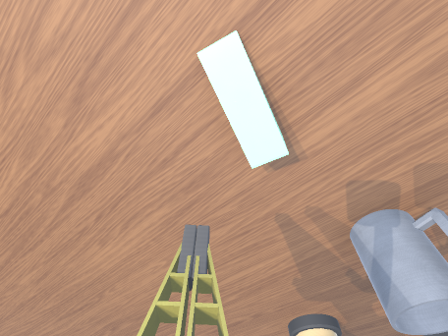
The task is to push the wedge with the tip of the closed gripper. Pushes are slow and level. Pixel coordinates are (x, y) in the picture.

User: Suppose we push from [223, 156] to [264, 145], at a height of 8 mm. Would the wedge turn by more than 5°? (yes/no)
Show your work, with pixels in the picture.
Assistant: In the picture, it goes mostly right.
The center of mass is at [251, 116].
The push's line passes below the center of mass.
Pushing right, below the center of mass, turns it counterclockwise.
Answer: yes
